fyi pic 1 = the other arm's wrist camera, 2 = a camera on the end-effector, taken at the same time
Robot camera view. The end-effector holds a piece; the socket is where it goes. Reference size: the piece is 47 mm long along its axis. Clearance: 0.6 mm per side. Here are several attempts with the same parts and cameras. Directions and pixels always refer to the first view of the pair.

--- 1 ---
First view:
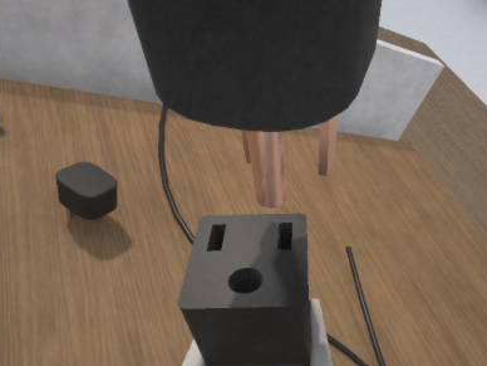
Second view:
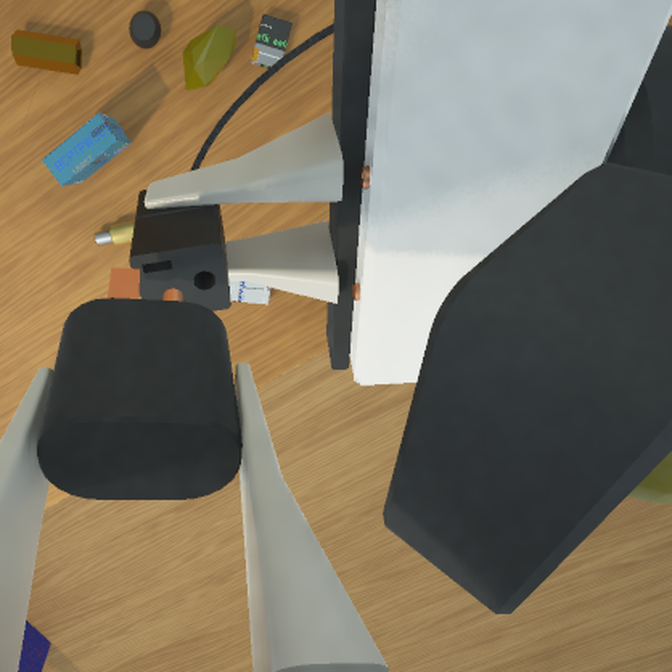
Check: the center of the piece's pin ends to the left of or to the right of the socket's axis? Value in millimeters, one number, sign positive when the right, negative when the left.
+7.5
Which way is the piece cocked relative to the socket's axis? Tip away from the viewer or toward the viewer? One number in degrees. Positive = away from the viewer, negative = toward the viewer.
+3
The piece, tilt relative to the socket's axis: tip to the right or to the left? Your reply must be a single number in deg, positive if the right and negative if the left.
-1
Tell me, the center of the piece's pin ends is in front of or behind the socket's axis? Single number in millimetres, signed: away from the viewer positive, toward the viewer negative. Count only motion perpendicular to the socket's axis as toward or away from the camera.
+5.8

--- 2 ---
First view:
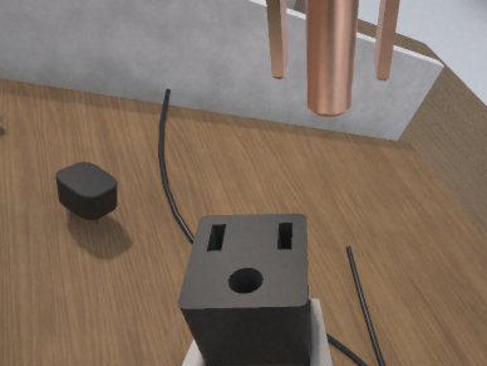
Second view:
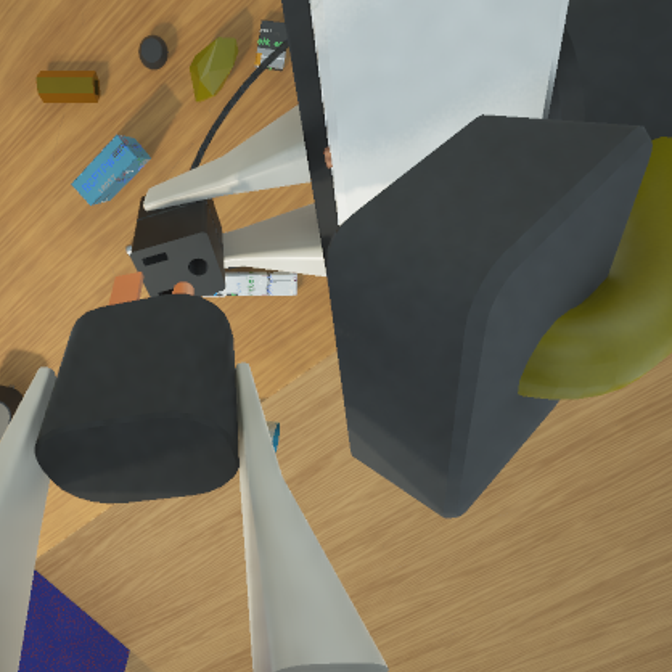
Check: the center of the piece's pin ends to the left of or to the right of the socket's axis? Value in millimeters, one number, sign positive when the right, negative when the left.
+13.5
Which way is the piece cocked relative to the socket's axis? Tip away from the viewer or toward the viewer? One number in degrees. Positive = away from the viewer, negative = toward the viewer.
-1
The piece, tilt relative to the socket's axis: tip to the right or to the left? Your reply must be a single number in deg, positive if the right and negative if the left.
-1
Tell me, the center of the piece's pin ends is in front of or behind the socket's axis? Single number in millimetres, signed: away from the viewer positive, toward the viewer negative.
-2.0

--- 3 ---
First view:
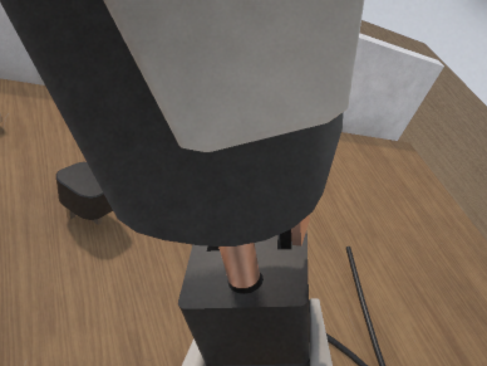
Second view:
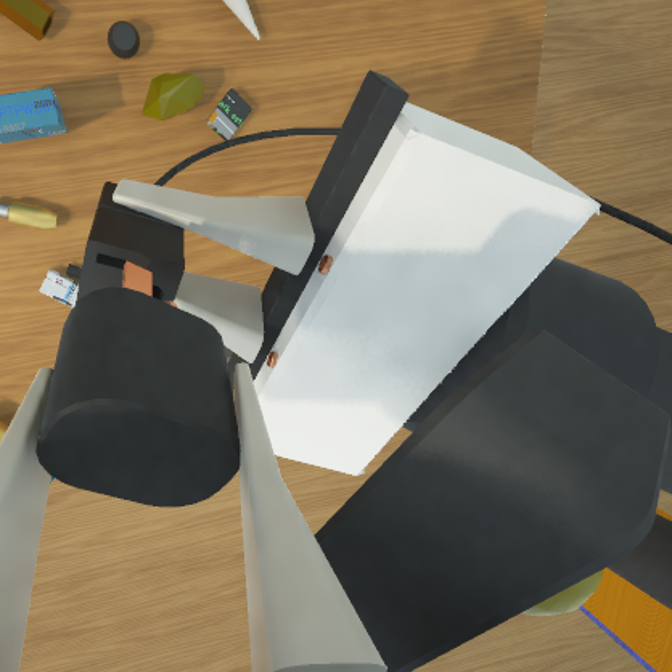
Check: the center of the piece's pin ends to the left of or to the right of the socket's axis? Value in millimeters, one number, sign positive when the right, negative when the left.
+1.3
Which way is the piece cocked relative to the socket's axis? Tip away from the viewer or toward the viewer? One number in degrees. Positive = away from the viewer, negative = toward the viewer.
+2
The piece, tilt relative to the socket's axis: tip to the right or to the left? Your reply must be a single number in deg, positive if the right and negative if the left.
0
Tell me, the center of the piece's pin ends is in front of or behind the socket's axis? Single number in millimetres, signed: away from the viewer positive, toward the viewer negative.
-4.5
